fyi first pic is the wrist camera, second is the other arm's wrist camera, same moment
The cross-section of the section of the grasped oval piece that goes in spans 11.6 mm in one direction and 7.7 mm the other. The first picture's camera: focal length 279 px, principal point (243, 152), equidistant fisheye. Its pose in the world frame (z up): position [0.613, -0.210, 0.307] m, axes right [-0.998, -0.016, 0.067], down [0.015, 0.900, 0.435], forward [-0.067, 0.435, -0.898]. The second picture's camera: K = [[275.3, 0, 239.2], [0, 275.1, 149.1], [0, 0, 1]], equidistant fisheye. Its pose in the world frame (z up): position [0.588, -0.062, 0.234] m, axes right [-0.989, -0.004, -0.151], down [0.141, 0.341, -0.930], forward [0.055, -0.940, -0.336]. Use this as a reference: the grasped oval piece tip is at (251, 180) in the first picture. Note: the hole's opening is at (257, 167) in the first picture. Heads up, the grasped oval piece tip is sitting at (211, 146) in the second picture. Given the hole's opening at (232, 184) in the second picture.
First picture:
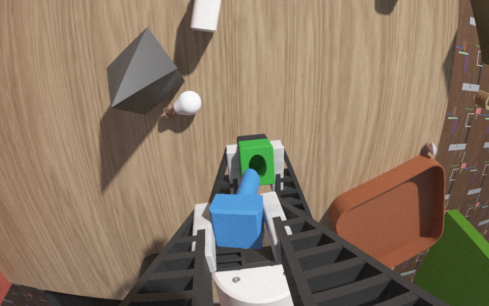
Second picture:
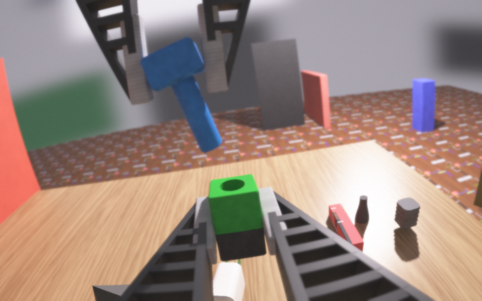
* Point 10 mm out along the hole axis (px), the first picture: (260, 174)
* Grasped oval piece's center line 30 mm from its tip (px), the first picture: (238, 223)
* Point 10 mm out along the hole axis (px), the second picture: (227, 156)
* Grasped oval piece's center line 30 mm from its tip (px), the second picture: (173, 61)
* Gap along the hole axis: 1.44 cm
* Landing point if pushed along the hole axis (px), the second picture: (218, 187)
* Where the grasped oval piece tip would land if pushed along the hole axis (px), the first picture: (247, 168)
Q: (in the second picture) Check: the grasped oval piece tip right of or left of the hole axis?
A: Left
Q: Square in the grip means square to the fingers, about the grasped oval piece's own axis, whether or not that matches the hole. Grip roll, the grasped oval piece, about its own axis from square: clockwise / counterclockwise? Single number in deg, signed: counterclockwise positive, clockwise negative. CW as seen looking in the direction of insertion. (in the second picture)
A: -3
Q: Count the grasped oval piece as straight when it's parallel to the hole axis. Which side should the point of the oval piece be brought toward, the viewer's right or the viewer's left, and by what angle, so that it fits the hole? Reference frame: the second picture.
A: The viewer's left, 15°
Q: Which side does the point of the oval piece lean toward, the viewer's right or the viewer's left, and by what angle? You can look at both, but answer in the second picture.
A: The viewer's right, 15°
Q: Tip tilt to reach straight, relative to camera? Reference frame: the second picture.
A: 5° toward the camera.
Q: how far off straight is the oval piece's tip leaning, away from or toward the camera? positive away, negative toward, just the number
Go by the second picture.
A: +5°
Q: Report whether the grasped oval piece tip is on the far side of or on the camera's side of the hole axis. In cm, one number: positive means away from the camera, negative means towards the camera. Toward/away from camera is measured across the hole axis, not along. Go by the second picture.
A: -0.01
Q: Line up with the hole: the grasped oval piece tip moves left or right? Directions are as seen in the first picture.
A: Right
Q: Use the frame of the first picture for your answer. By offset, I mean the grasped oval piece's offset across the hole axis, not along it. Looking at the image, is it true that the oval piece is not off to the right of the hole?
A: Yes
